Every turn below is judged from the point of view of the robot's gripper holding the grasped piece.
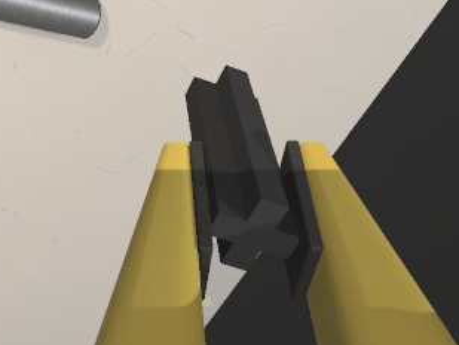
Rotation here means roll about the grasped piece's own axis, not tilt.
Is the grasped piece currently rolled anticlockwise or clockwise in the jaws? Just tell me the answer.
Clockwise
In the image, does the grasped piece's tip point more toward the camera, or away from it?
Away
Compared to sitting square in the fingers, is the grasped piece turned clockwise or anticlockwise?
Clockwise
